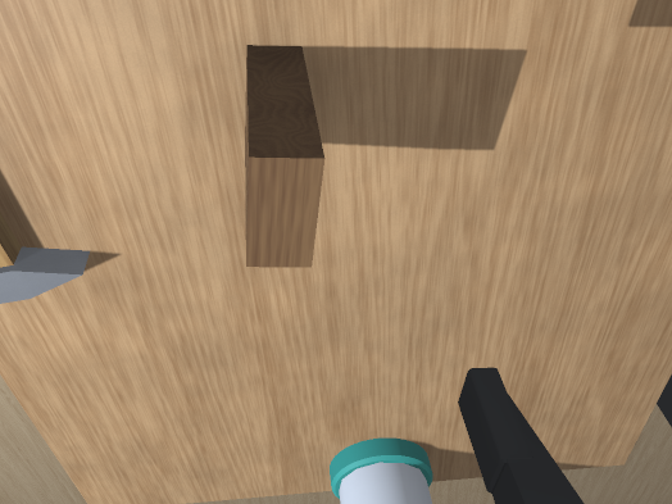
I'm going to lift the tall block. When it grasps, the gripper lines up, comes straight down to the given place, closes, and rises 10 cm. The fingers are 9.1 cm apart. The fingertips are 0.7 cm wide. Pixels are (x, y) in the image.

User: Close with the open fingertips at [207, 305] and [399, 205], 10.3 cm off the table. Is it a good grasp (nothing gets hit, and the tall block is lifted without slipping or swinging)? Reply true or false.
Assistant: false
